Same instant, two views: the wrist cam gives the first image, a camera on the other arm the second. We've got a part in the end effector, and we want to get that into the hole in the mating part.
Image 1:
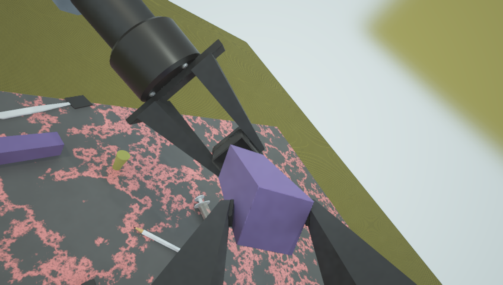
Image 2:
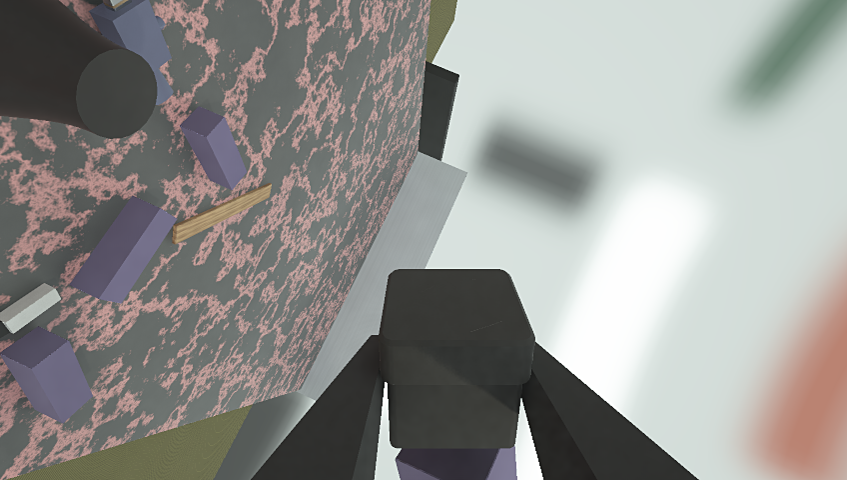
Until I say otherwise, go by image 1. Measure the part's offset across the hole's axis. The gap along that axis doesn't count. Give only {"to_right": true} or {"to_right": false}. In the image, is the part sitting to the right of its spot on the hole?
{"to_right": true}
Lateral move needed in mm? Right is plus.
-1.1 mm
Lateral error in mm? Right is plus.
1.1 mm
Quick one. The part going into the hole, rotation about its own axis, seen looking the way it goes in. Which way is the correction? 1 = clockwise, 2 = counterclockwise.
1
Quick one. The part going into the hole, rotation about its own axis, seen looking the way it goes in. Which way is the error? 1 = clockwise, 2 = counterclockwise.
2
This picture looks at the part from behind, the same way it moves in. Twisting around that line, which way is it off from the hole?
Counterclockwise.
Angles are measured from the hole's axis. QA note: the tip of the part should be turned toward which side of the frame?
Right
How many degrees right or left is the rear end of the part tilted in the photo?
8° right.
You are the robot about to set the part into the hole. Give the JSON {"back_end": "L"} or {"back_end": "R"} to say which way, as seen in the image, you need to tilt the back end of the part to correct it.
{"back_end": "L"}
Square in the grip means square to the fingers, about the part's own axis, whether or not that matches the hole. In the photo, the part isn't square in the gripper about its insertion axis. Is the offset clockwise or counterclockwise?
Clockwise
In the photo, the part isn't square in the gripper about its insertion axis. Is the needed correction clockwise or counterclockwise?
Counterclockwise
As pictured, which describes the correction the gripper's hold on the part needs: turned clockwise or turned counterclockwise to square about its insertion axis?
It needs to be turned counterclockwise.
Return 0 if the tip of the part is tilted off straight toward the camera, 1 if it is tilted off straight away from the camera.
1
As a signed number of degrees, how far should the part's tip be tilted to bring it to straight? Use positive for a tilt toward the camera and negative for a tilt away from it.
+3°
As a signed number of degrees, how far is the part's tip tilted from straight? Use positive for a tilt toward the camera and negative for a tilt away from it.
-3°
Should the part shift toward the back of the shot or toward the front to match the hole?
Toward the back
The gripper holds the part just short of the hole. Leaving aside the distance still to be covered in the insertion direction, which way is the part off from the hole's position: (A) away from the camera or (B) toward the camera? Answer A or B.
B
